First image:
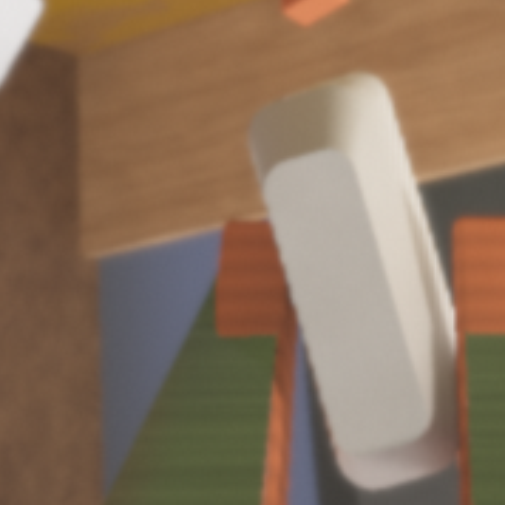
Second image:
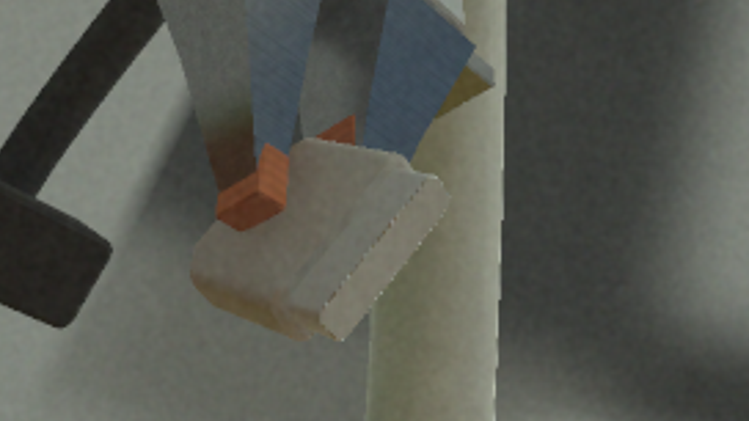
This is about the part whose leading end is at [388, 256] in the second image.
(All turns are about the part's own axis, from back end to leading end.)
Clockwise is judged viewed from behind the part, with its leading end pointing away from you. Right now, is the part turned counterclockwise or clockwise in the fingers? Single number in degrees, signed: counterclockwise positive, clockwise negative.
16
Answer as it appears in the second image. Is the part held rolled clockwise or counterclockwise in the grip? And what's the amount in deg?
16 deg clockwise
